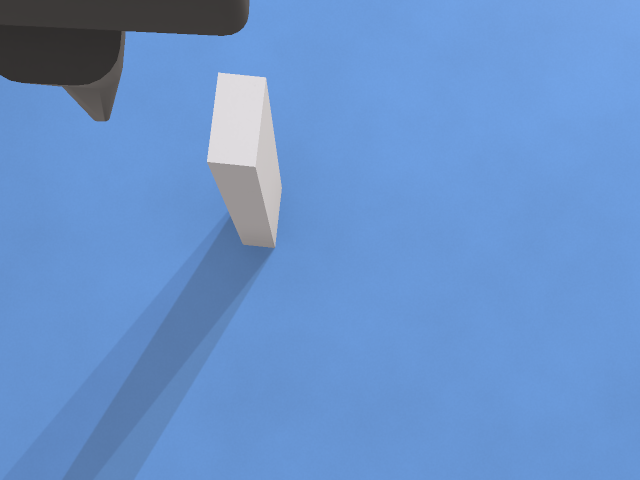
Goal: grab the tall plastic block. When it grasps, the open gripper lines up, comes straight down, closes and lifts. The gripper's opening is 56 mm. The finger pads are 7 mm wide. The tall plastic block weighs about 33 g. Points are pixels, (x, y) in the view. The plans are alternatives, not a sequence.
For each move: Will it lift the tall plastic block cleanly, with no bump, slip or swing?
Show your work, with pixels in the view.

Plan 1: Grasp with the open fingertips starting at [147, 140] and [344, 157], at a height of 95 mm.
Way in: clear.
The fingers overlap it by 32 mm from their tips.
Width at the pads: 11 mm
Once gripped, the pads press on it head-on.
Weight: about 33 g
Center of mass: [252, 177], 1 mm horizontally from the middle of where it's gripped
The pads can hold that.
Answer: Yes

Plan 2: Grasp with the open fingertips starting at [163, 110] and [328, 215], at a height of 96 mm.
Way in: clear.
The fingers overlap it by 32 mm from their tips.
Width at the pads: 17 mm
Once gripped, the pads press on it head-on.
Weight: about 33 g
Center of mass: [252, 177], 3 mm horizontally from the middle of where it's gripped
The pads can hold that.
Answer: Yes

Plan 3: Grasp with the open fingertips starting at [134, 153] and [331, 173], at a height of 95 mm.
Way in: clear.
The fingers overlap it by 32 mm from their tips.
Width at the pads: 12 mm
Once gripped, the pads press on it head-on.
Weight: about 33 g
Center of mass: [252, 177], 4 mm horizontally from the middle of where it's gripped
The pads can hold that.
Answer: Yes
